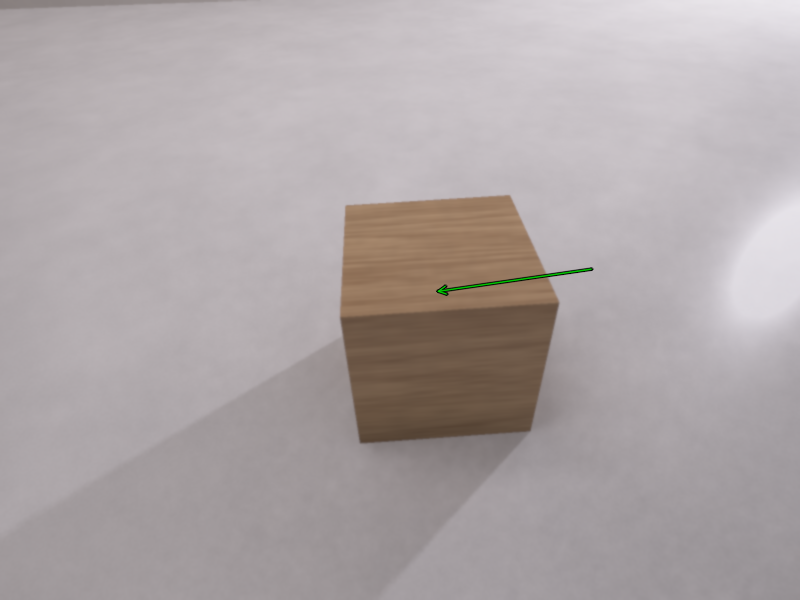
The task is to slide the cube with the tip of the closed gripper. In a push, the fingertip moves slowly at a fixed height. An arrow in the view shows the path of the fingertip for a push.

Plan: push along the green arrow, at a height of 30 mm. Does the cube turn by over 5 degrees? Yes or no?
Yes
